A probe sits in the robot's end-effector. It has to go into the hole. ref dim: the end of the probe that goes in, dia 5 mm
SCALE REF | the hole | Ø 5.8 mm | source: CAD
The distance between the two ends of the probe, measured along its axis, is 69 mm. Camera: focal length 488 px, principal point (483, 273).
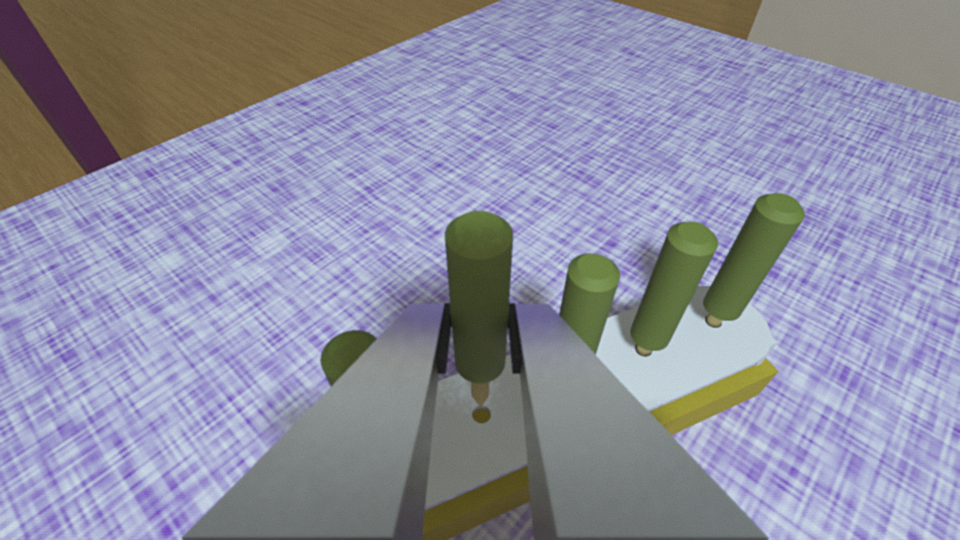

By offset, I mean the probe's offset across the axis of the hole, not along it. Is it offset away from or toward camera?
Toward
